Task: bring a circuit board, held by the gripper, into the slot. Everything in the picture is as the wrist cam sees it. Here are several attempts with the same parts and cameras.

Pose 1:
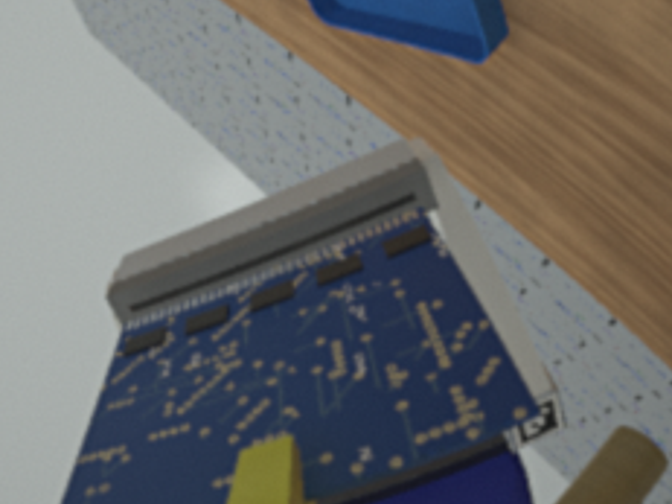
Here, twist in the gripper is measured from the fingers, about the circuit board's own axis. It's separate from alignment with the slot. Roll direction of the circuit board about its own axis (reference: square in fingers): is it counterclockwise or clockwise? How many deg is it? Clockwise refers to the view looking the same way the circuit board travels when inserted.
0°
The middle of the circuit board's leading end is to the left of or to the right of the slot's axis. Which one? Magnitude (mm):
0.0 mm
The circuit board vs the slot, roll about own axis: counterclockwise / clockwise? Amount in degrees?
0°
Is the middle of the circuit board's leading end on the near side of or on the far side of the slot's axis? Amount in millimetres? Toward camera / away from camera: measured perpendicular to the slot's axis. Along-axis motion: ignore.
0.0 mm
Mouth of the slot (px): (269, 257)
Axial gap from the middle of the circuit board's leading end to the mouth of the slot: 7.4 mm

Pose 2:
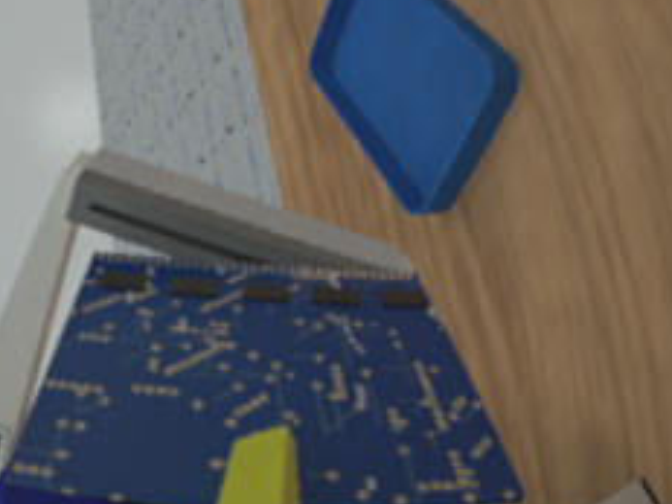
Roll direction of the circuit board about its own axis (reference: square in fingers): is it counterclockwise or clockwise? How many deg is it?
Clockwise, 29°
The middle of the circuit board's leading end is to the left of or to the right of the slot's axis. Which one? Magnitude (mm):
Right, 2.9 mm
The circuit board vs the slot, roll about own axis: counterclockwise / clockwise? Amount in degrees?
Counterclockwise, 15°
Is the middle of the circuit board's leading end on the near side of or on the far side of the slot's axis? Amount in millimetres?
Far side, 1.1 mm
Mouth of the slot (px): (244, 258)
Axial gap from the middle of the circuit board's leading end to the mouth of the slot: 1.6 mm

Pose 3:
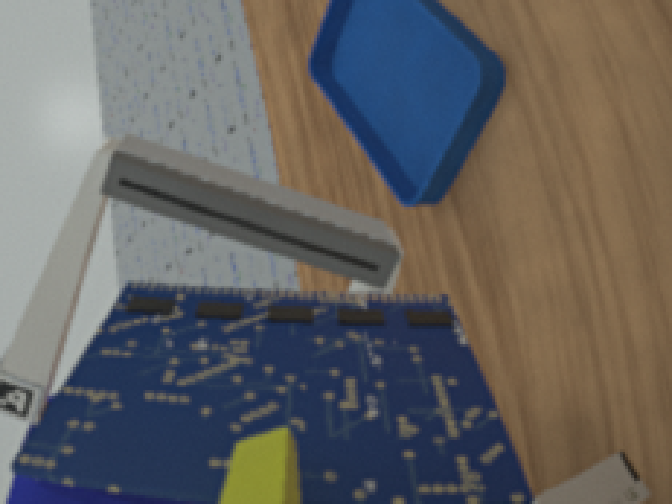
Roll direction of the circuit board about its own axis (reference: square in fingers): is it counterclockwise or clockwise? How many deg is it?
Clockwise, 25°
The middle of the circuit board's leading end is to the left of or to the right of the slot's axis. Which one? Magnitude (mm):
Right, 7.5 mm
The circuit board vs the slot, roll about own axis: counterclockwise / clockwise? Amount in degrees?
Counterclockwise, 19°
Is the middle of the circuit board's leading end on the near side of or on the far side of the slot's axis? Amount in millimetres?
Far side, 4.1 mm
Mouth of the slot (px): (252, 227)
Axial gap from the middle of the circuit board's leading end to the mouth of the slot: 27.5 mm

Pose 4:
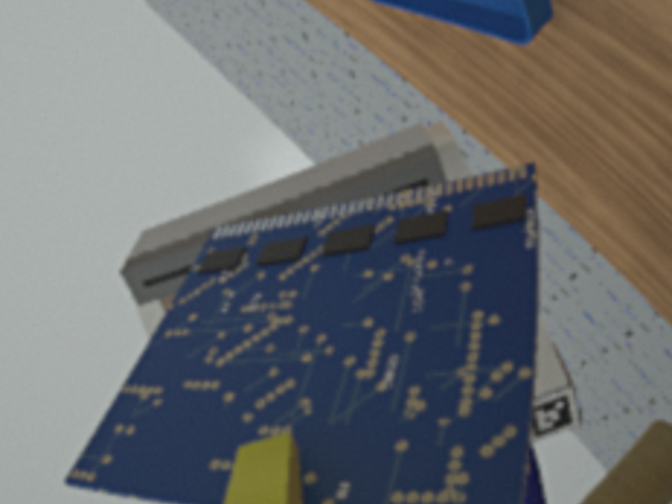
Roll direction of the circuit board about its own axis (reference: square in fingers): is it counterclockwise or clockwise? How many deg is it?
Clockwise, 1°
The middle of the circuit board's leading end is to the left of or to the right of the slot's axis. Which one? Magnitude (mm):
Right, 17.2 mm
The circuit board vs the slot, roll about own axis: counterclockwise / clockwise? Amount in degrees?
0°
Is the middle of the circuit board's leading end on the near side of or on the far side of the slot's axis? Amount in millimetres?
Near side, 14.3 mm
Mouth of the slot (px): (279, 238)
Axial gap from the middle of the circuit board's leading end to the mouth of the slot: 13.4 mm

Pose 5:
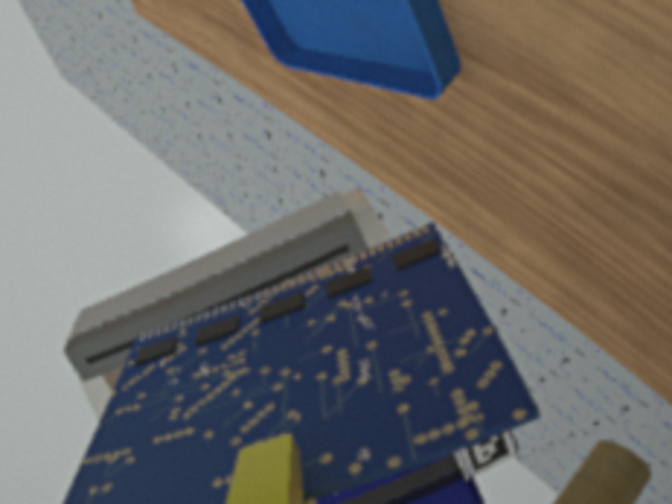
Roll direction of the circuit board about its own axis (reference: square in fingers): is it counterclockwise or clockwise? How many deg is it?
0°
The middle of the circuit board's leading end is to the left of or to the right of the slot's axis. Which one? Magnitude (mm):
Right, 16.0 mm
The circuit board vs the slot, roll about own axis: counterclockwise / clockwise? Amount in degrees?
Clockwise, 2°
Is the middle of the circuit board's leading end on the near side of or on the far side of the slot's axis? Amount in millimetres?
Near side, 10.5 mm
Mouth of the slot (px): (212, 309)
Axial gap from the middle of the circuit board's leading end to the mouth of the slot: 12.0 mm

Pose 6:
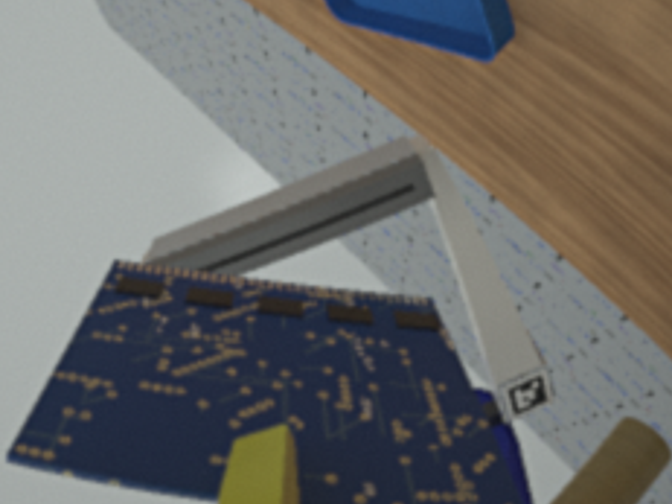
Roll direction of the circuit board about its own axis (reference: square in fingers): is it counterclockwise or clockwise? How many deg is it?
Clockwise, 31°
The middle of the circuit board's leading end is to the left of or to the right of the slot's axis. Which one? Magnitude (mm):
Left, 2.5 mm
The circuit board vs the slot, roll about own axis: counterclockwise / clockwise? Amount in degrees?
Clockwise, 31°
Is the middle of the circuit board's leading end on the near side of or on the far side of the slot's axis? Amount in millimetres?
Near side, 2.3 mm
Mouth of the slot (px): (284, 239)
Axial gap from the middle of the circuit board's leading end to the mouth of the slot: 27.0 mm

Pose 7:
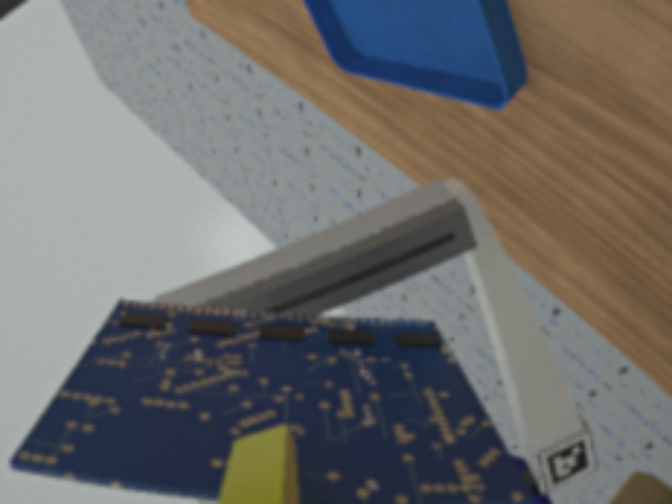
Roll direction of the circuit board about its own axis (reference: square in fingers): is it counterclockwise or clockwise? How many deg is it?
Clockwise, 28°
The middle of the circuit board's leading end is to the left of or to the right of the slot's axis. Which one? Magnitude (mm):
Left, 6.9 mm
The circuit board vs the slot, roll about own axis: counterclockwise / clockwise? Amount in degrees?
Clockwise, 27°
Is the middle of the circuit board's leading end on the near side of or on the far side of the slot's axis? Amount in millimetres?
Far side, 2.2 mm
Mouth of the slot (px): (307, 297)
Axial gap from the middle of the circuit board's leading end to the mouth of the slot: 2.8 mm

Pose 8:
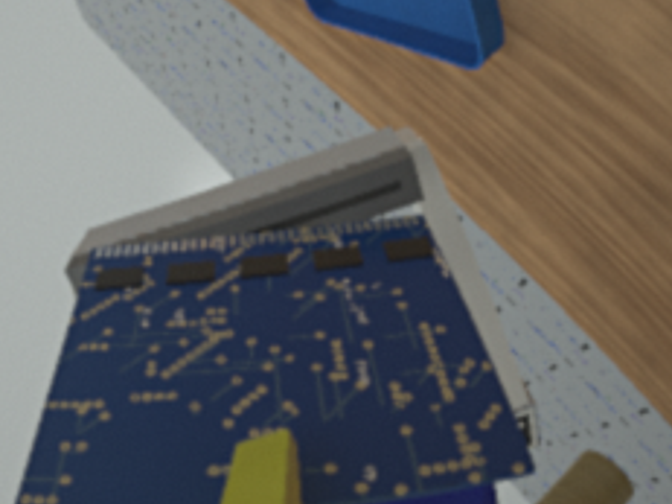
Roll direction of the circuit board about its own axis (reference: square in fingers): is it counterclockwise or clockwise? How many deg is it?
Clockwise, 19°
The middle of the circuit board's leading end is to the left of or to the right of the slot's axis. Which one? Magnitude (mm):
Right, 3.7 mm
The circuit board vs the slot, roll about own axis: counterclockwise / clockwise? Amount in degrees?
Clockwise, 14°
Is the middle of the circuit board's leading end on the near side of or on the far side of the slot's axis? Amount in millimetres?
Near side, 1.4 mm
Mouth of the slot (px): (239, 239)
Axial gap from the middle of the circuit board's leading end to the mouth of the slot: 1.2 mm
